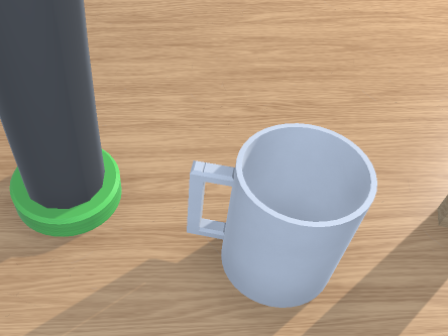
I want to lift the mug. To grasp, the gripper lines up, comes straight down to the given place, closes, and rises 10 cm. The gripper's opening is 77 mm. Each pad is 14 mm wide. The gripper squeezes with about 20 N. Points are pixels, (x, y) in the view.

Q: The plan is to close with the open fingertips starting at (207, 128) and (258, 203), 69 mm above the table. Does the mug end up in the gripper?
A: Yes
